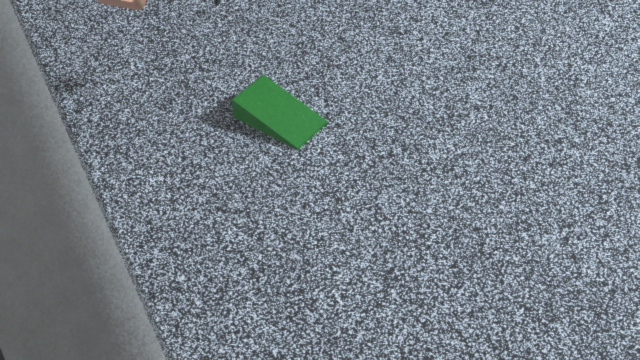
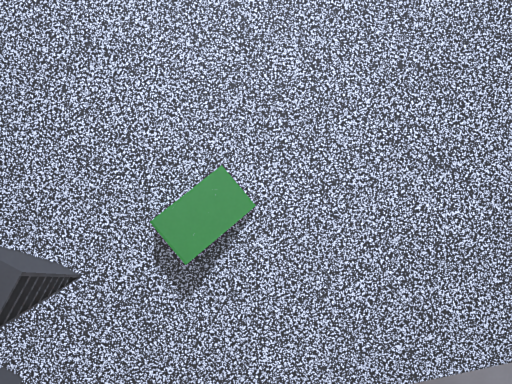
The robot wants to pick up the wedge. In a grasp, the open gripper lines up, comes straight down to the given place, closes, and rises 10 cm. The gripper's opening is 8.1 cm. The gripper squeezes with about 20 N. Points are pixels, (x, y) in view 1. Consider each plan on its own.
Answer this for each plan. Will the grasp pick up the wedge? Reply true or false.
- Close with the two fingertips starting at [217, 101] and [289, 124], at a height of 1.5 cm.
false
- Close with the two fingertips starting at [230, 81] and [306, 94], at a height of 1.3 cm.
false
